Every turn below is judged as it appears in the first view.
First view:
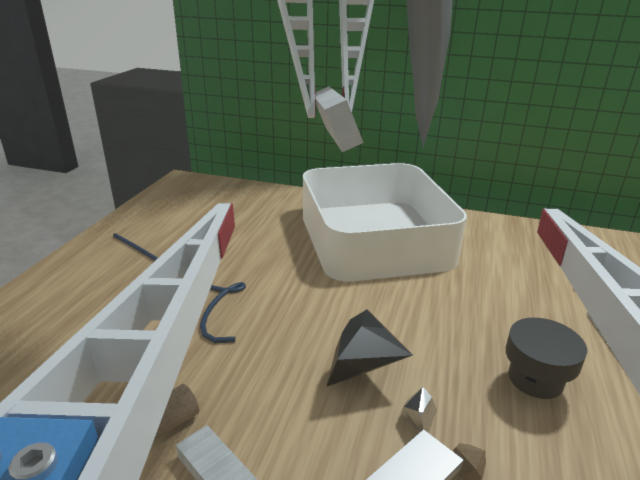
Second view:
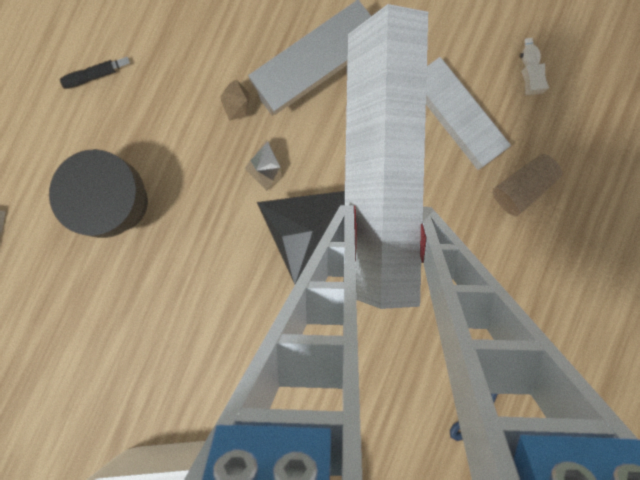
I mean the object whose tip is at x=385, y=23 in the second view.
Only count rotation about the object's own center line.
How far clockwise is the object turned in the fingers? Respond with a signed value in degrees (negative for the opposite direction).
-24
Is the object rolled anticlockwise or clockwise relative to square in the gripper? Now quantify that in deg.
anticlockwise, 24 degrees
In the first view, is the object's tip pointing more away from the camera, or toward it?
toward
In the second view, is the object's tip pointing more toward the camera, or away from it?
away
